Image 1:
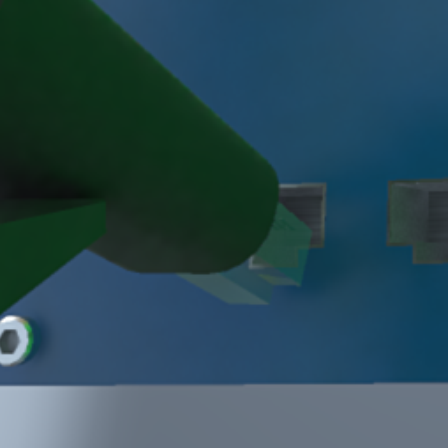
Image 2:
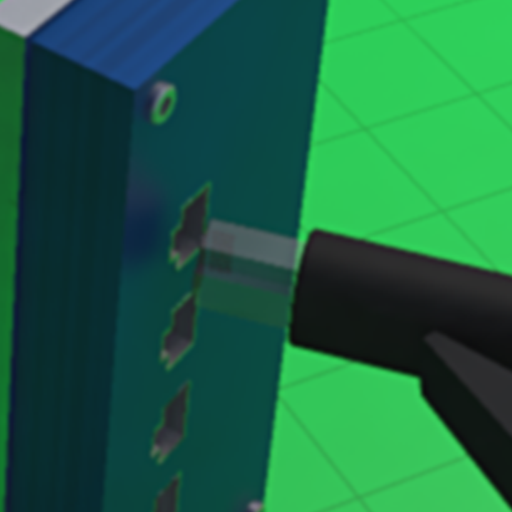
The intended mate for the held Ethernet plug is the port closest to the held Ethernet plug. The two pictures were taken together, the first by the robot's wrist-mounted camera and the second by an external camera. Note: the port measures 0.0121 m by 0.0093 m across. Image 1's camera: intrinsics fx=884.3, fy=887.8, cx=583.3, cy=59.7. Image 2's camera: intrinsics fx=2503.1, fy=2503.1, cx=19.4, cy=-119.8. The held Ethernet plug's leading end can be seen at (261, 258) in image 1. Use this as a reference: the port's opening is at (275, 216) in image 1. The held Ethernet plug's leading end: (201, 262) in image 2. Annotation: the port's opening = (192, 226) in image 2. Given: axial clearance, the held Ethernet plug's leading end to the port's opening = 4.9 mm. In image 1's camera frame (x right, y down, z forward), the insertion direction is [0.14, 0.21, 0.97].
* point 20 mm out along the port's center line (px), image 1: (184, 209)
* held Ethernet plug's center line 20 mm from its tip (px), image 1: (170, 195)
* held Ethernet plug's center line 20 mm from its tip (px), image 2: (332, 294)
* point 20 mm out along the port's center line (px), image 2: (306, 283)
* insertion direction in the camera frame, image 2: [-0.81, -0.35, 0.47]
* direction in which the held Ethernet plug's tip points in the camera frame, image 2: [-0.95, -0.20, 0.24]
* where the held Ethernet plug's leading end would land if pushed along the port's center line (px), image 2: (174, 248)
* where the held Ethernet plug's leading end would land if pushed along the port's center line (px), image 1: (280, 257)
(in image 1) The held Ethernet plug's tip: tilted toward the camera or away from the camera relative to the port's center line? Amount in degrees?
1° toward
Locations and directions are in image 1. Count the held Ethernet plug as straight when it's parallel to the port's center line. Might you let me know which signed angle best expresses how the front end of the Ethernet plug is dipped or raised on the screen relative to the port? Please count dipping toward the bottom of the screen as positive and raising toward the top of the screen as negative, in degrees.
+18°
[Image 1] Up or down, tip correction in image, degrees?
Up 18°
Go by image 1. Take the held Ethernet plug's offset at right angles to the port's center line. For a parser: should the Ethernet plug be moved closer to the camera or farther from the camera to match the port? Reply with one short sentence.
It should be moved farther from the camera.
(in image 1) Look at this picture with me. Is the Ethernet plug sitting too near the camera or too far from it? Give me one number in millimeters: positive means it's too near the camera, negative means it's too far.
+1.1 mm
